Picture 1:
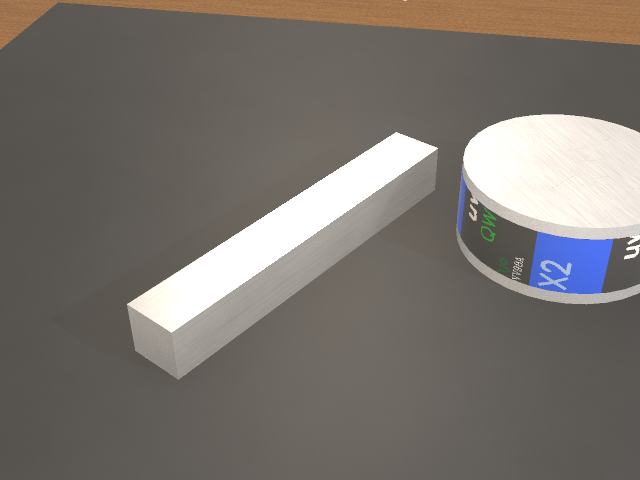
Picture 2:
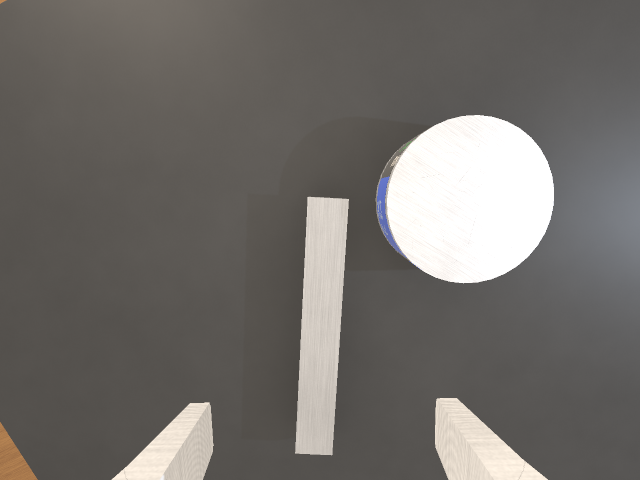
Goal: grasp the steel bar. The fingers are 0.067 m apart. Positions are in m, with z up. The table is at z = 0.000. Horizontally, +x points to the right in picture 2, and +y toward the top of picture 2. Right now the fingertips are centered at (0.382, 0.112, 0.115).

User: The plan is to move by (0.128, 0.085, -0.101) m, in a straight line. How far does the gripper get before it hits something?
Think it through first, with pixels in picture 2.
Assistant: Path of the gripper's tip: (323, 423) to (548, 164)
Height above the table: 0.115 m to 0.014 m
After 0.146 m, a finger hits the can at (446, 208).
Answer: About 0.146 m
